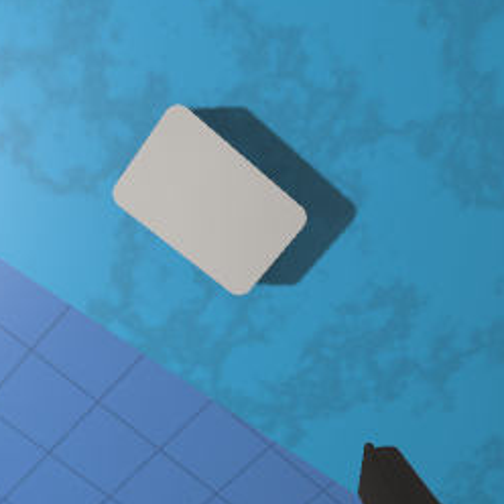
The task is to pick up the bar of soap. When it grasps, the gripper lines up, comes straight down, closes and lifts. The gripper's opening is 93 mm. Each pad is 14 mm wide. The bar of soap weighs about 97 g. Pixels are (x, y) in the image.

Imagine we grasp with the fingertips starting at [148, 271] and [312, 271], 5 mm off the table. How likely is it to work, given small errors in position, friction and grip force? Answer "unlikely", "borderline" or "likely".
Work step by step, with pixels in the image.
Way in: clear.
The fingers overlap it by 20 mm from their tips.
They meet a corner or a slope.
That's too steep for friction to hold.
Answer: unlikely
